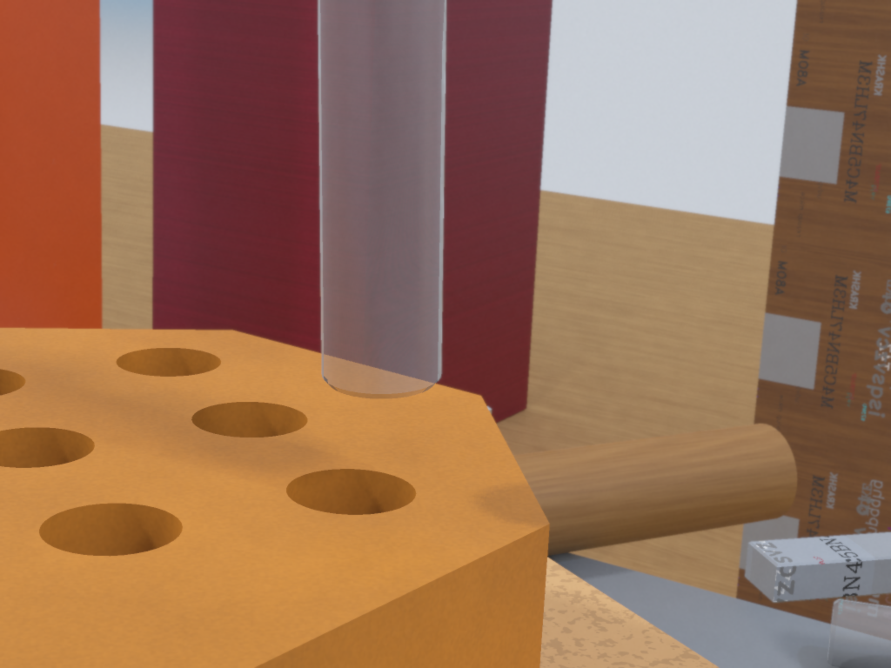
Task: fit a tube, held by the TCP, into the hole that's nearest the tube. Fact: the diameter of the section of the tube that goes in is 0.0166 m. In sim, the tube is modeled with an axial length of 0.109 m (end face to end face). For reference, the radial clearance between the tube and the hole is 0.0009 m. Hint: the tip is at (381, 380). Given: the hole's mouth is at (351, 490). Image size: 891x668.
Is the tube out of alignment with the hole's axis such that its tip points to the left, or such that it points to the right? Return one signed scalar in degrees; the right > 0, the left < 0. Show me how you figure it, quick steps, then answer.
Tip at (381, 380)
50 mm back along its center line: (382, 15)
If it were straight, that would be at (395, 14)
The difference has a component of 13.7 px to the left
At about 7.7 px/mm, that's 13.7 / 7.7 = 1.8 mm
Its rear end leans asin(1.8 / 50) = 2° that way, so its tip points to the right
Answer: 2

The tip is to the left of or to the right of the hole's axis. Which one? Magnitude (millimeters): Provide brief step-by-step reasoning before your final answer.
Tip at (381, 380), hole at (351, 490)
Gap along the axis ≈ 16.5 mm
Pushed straight in, it lands at (377, 492)
Its miss has a component of 25.8 px to the right
Scale that way ≈ 7.08 px/mm
Offset = 25.8 / 7.08 = 3.6 mm
Answer: right, 3.6 mm

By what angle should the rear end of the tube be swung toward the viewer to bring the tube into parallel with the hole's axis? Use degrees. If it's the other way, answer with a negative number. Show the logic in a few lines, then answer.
If it were straight, the tube would be seen about 73° from end-on
It's seen about 70° from end-on
Its rear end leans 73 - 70 = 3° toward the viewer, so its tip points away from the viewer
Answer: -3
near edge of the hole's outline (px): (349, 514)
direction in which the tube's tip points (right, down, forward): [-0.01, 0.95, 0.31]
